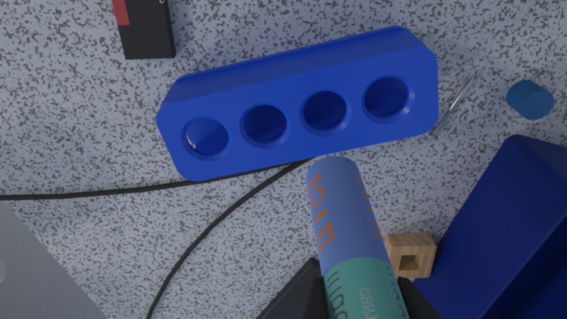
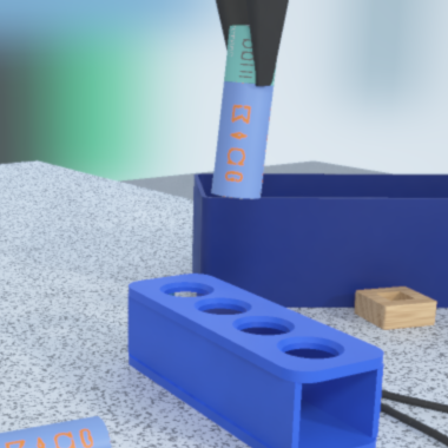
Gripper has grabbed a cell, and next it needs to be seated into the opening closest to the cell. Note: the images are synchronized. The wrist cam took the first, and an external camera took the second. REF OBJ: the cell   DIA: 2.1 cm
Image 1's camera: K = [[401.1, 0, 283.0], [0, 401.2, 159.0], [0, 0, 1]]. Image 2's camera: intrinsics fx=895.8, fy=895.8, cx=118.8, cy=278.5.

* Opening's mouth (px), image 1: (325, 113)
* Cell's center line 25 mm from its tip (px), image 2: (242, 137)
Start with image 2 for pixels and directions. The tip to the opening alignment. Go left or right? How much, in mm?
4.1 mm left
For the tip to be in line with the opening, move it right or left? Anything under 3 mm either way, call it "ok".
Left
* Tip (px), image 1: (332, 176)
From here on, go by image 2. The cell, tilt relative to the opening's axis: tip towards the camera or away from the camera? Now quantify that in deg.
4 deg towards
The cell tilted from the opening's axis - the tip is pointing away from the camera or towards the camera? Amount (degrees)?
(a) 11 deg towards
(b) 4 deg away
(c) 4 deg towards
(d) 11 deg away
c
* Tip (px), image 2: (235, 195)
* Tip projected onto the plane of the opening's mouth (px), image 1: (319, 119)
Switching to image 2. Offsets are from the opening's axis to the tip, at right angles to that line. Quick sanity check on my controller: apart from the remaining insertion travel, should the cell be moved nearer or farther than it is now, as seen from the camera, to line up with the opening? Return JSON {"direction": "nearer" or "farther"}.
{"direction": "farther"}
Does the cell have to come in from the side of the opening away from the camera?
No
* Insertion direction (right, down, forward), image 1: [-0.03, -0.53, 0.85]
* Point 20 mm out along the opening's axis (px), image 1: (330, 132)
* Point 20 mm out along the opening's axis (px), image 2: (224, 262)
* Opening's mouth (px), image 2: (222, 306)
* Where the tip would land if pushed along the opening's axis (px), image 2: (232, 307)
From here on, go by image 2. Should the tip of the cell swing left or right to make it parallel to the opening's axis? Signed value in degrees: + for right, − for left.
5
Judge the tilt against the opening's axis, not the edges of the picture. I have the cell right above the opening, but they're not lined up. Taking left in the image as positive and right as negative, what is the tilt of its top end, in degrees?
-5°
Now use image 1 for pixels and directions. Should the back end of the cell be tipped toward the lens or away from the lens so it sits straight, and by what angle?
Toward the lens, 6°
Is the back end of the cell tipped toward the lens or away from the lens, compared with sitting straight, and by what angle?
Away from the lens, 6°
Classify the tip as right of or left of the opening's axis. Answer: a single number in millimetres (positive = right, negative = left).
-3.8
